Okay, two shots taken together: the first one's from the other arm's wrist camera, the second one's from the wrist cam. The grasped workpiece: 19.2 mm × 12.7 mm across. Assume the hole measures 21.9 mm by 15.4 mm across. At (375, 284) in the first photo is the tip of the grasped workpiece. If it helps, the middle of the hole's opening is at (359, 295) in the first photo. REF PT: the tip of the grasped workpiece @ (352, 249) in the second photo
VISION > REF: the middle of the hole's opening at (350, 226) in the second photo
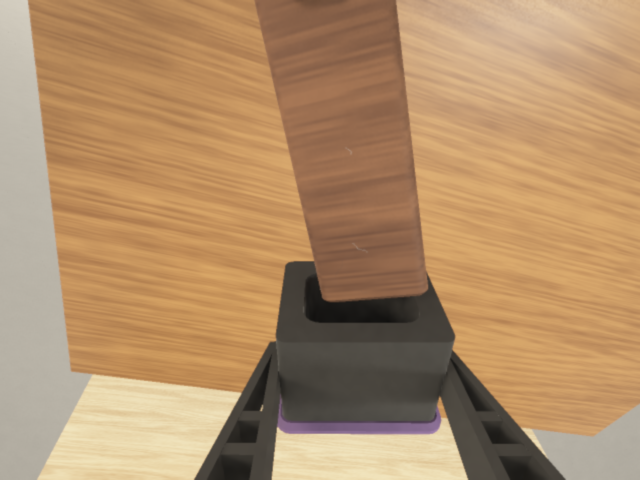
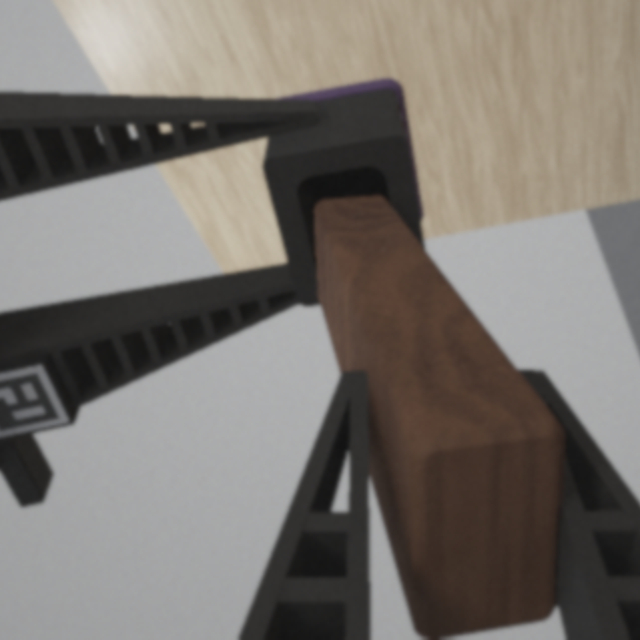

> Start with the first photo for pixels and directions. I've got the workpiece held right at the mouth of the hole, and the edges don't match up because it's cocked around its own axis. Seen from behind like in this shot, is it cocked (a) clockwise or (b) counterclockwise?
a

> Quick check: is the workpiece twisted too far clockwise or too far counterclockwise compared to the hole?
clockwise

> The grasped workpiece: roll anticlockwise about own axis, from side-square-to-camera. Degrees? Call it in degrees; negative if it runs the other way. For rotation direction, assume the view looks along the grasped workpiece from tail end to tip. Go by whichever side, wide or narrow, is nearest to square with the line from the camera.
-7

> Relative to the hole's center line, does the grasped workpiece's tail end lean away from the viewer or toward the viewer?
Away

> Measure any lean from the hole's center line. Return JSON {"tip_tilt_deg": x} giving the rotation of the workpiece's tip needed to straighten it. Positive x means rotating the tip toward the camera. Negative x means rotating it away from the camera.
{"tip_tilt_deg": -8}

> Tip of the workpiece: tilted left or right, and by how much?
Right by 13°

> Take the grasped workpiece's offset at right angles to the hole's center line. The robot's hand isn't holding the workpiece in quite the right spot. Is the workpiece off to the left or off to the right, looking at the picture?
It's off to the right.

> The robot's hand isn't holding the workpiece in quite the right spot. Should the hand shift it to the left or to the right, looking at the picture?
It should shift it to the left.

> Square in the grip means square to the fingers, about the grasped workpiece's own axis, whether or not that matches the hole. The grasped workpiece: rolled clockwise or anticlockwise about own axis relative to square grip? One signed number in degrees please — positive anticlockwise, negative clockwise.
1
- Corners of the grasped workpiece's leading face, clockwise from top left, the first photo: (335, 275), (419, 267), (423, 295), (327, 302)
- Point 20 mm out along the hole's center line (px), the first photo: (365, 204)
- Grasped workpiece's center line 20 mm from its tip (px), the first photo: (358, 184)
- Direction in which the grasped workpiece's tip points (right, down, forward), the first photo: [0.21, 0.92, 0.34]
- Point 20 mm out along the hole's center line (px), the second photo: (353, 295)
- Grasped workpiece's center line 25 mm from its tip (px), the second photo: (381, 309)
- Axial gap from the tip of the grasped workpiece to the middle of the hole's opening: 3.0 mm
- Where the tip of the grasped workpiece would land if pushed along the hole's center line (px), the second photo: (351, 240)
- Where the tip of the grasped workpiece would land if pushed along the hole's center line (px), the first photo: (373, 296)
